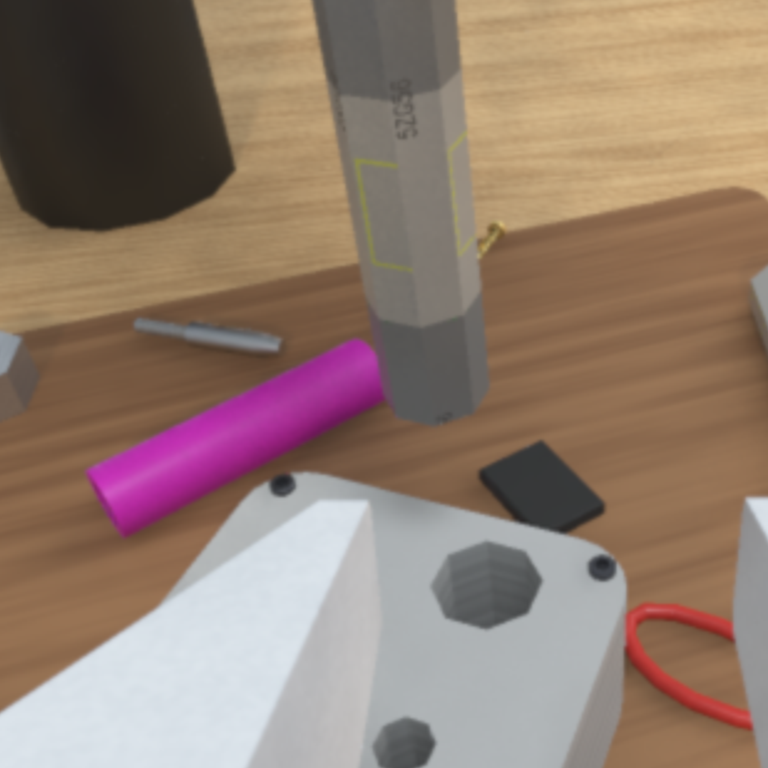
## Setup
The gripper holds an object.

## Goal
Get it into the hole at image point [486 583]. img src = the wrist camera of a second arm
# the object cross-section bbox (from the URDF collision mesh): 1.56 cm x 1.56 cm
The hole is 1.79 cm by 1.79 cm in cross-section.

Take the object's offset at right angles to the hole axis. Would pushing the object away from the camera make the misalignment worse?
Yes
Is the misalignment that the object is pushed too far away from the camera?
Yes
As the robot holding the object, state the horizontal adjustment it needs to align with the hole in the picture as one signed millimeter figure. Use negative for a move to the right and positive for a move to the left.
-4 mm
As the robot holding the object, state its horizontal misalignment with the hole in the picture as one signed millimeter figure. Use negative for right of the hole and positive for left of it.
+4 mm
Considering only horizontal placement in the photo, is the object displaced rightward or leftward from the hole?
It's displaced leftward.
